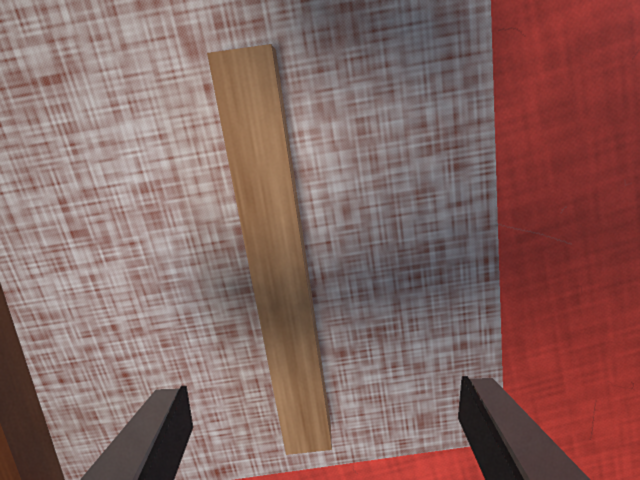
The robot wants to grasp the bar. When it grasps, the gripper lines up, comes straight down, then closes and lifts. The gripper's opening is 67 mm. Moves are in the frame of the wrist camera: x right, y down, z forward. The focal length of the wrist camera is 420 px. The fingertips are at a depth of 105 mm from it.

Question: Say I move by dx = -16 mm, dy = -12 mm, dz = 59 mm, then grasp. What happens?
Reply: It's held firmly, and lifts cleanly.

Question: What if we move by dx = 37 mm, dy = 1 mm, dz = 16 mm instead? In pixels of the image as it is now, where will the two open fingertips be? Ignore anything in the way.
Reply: (336, 387) and (568, 379)

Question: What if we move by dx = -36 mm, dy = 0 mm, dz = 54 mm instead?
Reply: (140, 349) and (317, 343)

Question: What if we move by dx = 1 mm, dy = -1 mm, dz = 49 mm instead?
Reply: (233, 350) and (416, 343)
